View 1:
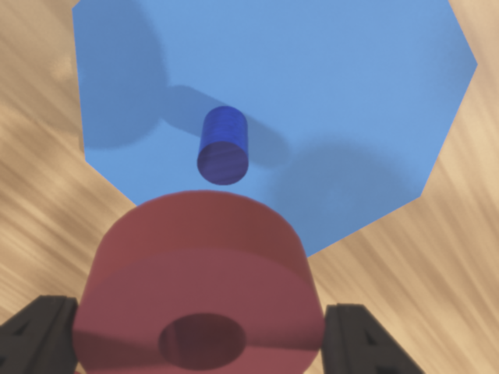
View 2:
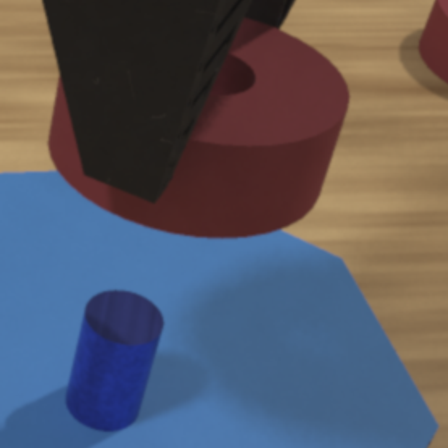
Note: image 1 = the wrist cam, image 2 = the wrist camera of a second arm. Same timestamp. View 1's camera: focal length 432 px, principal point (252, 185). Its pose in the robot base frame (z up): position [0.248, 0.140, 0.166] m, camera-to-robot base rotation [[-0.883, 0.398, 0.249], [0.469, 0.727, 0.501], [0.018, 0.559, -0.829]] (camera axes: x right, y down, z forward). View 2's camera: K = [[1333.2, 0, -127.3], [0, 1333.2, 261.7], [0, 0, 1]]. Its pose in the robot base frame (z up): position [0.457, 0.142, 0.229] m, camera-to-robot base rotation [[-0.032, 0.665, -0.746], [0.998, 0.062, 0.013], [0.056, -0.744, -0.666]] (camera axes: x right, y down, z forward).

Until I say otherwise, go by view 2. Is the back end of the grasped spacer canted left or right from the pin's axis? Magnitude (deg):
left, 1°
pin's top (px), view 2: (124, 316)
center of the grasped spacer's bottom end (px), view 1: (202, 277)
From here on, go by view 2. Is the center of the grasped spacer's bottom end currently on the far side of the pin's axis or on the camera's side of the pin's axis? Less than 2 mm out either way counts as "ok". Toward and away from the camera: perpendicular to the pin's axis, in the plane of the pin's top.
camera's side
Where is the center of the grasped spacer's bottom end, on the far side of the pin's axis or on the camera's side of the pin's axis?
camera's side
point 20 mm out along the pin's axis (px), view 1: (219, 207)
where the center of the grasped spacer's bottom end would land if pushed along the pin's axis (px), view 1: (213, 174)
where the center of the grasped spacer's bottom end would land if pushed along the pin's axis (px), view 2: (136, 333)
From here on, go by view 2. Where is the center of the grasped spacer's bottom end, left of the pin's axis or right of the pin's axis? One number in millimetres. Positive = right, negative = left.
2.9
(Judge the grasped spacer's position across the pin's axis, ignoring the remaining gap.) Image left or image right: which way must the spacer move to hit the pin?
Image left
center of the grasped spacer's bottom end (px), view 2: (182, 159)
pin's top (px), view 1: (222, 164)
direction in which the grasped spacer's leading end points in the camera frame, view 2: [-0.07, 0.80, 0.60]
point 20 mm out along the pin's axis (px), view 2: (145, 233)
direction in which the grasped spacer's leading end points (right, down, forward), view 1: [-0.10, -0.53, 0.84]
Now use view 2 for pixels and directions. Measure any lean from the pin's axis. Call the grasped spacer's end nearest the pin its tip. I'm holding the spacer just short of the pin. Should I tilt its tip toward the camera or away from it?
Away from the camera.
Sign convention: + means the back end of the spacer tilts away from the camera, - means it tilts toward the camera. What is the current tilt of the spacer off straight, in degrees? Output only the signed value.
+5
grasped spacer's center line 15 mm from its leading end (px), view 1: (202, 337)
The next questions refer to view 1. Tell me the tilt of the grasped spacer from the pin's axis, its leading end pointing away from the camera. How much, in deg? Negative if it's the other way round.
2
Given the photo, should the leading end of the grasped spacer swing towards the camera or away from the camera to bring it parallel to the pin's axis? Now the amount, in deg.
towards, 2°
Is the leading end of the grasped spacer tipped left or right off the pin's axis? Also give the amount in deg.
left, 4°
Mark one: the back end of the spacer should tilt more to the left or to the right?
left
